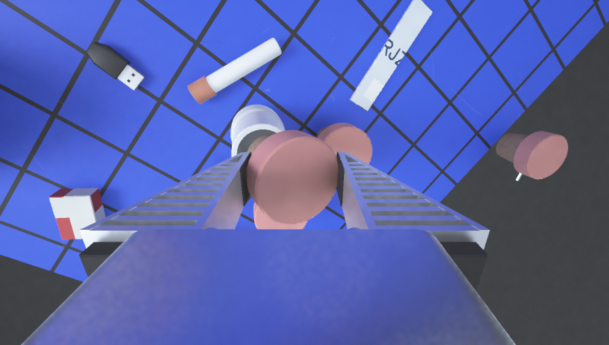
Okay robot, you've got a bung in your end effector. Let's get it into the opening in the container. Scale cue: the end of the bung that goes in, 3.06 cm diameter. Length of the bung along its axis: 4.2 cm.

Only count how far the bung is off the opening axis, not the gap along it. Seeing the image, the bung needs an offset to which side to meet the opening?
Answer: The left

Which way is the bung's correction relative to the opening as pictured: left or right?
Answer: Left

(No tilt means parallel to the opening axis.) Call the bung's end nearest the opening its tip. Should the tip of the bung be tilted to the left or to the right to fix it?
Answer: The tip should be tilted to the right.
